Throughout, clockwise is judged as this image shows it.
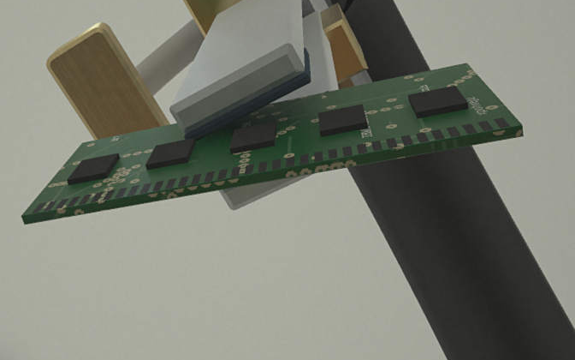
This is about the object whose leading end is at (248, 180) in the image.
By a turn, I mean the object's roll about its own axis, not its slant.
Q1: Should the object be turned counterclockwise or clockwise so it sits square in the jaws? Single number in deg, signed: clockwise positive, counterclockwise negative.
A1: -16
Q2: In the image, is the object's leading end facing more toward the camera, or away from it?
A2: toward
